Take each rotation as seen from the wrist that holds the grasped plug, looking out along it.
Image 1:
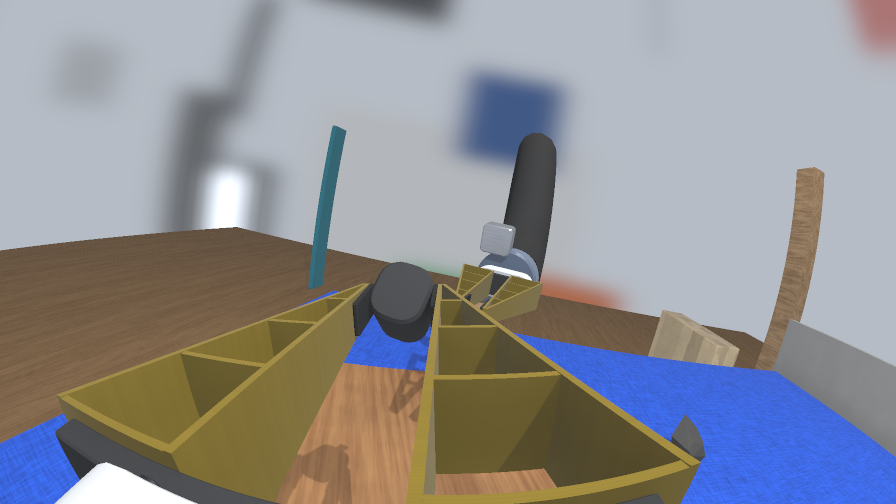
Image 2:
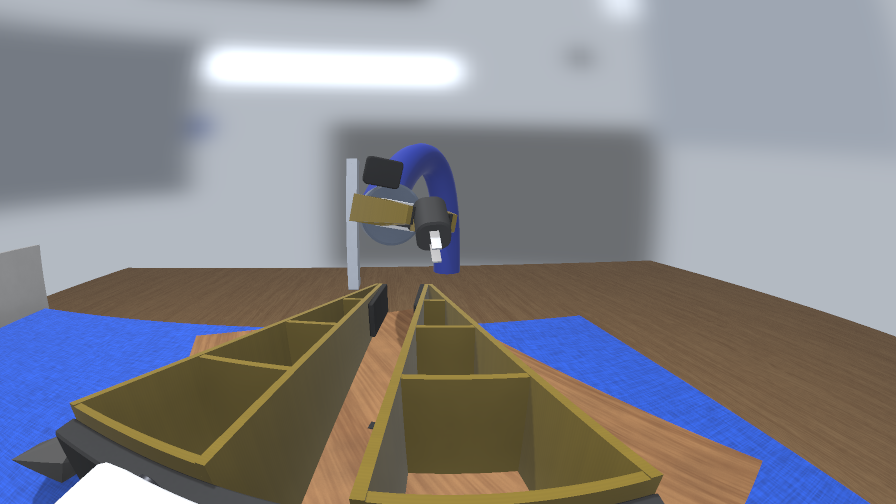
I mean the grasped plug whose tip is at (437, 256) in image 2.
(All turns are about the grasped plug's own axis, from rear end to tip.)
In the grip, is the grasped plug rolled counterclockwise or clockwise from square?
clockwise
